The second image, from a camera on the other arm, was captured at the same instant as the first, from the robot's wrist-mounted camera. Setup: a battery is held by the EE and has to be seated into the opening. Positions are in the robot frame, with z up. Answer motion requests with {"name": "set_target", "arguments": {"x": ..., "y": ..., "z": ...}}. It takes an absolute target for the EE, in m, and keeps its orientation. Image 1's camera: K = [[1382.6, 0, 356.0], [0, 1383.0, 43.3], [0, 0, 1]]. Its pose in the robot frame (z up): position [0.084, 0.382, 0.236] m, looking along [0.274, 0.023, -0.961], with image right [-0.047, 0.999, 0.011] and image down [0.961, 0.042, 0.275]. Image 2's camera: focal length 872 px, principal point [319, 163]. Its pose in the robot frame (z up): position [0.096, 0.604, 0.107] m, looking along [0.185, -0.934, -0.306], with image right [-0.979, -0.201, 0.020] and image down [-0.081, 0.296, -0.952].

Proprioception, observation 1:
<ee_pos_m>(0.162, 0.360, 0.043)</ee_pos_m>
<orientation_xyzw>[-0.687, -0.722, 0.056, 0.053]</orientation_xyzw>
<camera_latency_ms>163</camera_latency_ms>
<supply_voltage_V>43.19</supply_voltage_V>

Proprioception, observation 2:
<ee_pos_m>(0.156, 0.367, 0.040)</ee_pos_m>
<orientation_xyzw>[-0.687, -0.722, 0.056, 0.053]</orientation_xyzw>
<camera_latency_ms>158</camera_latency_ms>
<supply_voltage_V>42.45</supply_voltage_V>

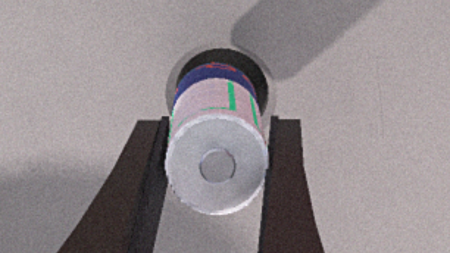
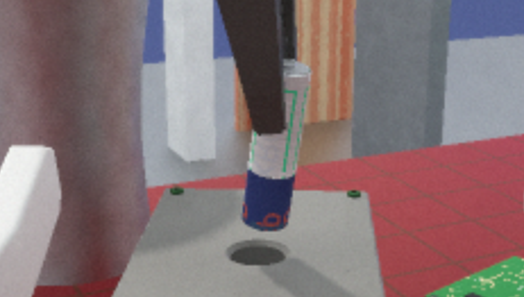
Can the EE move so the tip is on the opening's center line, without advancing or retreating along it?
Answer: {"name": "set_target", "arguments": {"x": 0.158, "y": 0.367, "z": 0.040}}
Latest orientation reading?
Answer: [-0.687, -0.722, 0.056, 0.053]
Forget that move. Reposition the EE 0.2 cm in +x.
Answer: {"name": "set_target", "arguments": {"x": 0.158, "y": 0.367, "z": 0.040}}
